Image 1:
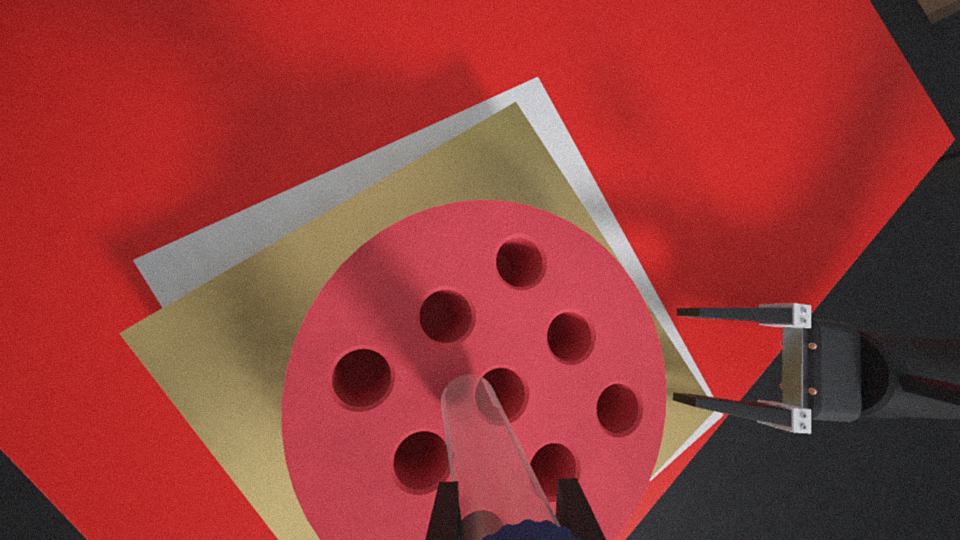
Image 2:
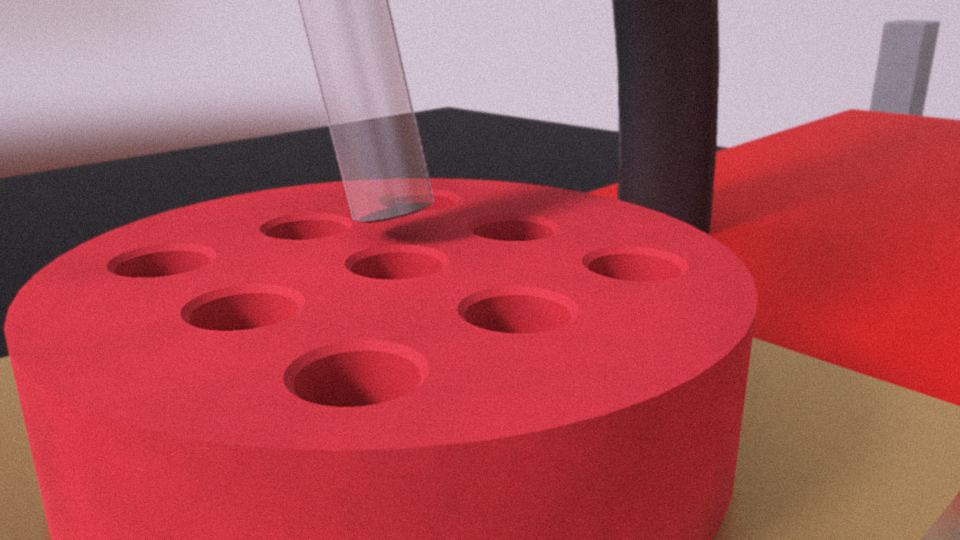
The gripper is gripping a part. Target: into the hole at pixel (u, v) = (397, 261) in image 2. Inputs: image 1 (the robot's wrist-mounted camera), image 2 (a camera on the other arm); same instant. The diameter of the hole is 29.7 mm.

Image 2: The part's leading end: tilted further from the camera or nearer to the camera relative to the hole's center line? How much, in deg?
nearer, 6°
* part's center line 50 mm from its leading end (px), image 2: (358, 65)
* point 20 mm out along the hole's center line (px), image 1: (514, 402)
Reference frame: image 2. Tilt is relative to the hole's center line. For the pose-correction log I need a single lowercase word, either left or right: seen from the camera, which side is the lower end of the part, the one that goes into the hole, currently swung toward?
right
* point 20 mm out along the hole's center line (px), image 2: (394, 201)
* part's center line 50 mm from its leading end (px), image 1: (483, 450)
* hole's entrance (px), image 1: (501, 394)
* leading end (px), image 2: (394, 212)
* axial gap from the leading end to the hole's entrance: 10.1 mm
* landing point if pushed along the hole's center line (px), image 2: (395, 240)
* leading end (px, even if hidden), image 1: (467, 400)
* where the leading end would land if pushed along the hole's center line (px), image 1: (463, 396)
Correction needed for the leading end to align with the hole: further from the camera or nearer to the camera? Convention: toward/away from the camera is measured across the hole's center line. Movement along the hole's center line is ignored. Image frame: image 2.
nearer
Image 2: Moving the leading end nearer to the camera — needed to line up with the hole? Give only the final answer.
yes
